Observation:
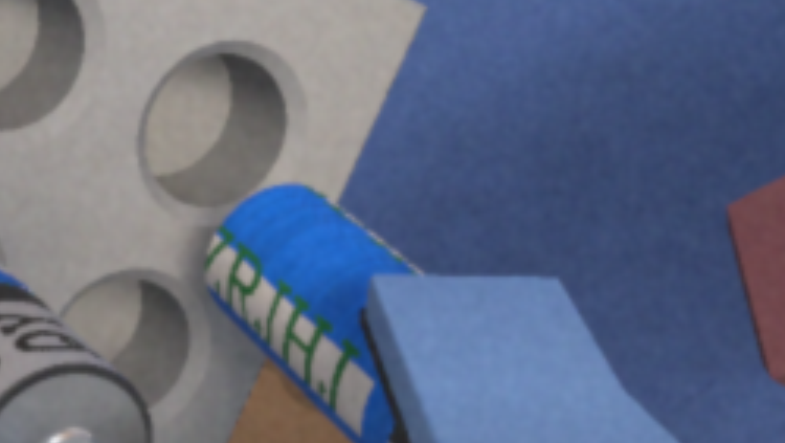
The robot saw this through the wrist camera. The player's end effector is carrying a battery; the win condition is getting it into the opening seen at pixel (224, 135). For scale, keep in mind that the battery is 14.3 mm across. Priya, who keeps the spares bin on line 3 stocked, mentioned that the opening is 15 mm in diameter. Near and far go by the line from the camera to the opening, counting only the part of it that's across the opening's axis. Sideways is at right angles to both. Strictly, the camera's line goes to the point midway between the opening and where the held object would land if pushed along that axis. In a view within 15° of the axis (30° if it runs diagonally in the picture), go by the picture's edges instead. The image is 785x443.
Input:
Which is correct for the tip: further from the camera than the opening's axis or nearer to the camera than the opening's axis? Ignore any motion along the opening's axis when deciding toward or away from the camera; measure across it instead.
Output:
Further
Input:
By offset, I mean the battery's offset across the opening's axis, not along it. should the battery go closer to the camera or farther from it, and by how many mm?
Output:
closer to the camera, 7.1 mm
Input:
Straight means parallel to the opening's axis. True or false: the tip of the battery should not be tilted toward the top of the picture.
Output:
True
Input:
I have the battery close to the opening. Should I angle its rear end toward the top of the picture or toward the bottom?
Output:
Top
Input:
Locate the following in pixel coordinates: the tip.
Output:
(272, 252)
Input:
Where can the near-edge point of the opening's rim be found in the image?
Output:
(164, 99)
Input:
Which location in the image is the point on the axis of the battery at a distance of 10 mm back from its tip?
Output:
(326, 300)
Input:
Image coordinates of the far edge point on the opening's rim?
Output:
(281, 169)
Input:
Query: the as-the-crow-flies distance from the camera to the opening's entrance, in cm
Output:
15.7 cm
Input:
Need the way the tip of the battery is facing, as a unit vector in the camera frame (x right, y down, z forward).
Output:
[-0.36, -0.47, 0.81]
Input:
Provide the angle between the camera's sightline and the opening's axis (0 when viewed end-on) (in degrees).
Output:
31 degrees
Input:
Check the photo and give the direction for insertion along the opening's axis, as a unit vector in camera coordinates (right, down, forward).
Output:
[-0.35, -0.35, 0.87]
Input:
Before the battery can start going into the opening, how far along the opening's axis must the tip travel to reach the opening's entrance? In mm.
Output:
6.6 mm
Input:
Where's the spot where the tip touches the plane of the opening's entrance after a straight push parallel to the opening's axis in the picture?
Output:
(240, 231)
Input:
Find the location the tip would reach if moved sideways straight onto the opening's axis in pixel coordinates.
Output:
(257, 153)
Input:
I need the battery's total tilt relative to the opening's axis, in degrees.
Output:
8 degrees
